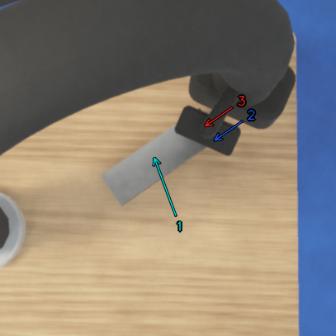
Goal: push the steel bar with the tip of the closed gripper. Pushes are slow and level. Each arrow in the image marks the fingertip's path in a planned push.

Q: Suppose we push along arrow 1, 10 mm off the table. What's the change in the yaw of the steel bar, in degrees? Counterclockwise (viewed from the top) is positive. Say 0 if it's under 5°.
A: -20
